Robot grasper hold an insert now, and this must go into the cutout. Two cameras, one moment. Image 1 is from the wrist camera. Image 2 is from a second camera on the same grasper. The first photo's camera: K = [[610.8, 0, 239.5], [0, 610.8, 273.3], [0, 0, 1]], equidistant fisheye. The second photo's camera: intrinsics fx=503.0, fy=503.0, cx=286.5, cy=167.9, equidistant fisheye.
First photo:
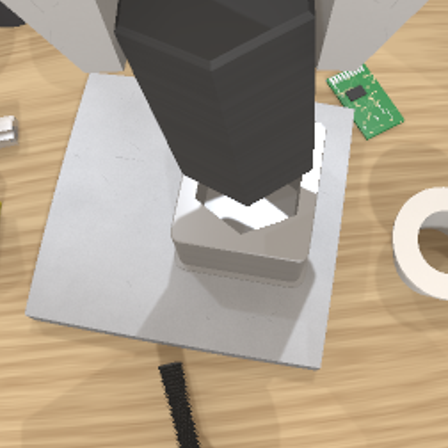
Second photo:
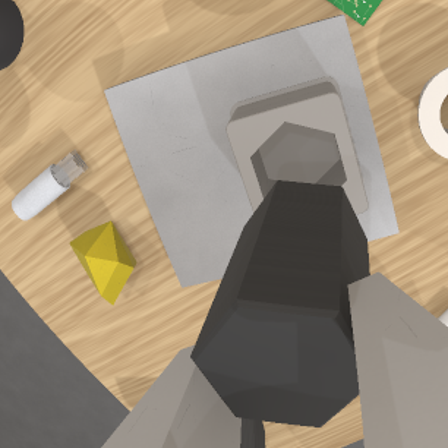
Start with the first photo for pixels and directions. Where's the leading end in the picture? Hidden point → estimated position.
(247, 139)
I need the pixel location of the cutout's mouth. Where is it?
(250, 179)
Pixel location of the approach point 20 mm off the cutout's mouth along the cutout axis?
(251, 154)
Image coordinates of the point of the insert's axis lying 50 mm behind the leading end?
(224, 27)
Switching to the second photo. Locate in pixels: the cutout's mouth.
(299, 168)
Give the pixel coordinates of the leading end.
(305, 231)
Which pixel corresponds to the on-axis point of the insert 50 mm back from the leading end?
(289, 328)
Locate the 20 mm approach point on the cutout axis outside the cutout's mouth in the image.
(299, 186)
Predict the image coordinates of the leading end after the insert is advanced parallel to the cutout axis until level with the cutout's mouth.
(303, 184)
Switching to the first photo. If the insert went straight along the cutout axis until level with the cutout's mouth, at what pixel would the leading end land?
(246, 197)
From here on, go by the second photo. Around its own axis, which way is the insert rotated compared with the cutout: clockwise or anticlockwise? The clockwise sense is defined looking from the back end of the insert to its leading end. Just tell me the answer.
Anticlockwise
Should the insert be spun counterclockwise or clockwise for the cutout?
Clockwise
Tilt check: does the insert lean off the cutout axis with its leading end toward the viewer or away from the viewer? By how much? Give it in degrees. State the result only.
Toward, 2°
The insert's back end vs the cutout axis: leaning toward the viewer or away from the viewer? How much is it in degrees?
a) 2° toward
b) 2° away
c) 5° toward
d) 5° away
b
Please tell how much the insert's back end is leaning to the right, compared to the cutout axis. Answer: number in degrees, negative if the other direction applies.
-6
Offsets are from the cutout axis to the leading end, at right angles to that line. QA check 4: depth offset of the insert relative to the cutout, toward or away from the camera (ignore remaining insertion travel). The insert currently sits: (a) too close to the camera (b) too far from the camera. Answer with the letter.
b
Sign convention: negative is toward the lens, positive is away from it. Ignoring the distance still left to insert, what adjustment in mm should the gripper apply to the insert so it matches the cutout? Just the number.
-6.6
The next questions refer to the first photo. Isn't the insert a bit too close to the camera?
Yes
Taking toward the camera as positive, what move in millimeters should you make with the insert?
-6.7 mm
